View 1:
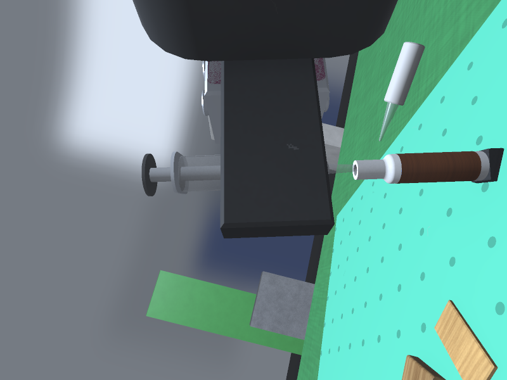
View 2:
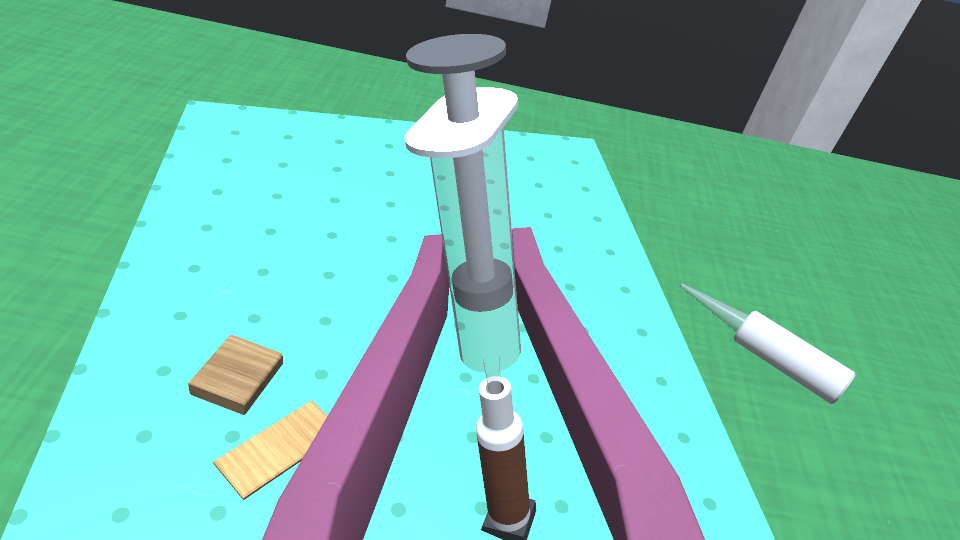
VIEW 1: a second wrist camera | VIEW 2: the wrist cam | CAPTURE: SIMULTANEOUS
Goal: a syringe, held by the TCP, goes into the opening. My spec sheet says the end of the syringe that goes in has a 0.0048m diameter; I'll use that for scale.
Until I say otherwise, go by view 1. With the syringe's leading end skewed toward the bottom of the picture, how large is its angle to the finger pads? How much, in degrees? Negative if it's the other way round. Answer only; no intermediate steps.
+0.1
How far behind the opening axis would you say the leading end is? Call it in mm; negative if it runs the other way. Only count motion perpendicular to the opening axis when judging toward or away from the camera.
-2.0
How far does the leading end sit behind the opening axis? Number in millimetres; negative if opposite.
-2.0
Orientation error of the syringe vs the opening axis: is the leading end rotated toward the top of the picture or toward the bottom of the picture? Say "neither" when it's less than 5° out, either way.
neither
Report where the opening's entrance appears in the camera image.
(355, 170)
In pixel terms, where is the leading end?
(353, 168)
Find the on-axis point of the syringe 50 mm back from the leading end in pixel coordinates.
(252, 171)
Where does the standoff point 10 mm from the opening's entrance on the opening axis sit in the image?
(335, 170)
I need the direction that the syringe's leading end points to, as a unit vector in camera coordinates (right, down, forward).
[1.00, -0.03, 0.01]
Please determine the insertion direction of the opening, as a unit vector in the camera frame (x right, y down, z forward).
[1.00, -0.03, 0.01]
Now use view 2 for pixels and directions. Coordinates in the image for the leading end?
(494, 389)
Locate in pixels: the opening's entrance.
(494, 387)
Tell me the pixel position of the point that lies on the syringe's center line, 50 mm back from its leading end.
(478, 250)
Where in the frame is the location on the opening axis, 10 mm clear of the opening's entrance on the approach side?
(491, 363)
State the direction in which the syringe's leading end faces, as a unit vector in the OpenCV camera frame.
[0.09, 0.81, 0.58]
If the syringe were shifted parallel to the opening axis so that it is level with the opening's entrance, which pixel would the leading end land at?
(495, 393)
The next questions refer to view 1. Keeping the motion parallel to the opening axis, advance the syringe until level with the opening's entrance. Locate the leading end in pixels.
(356, 168)
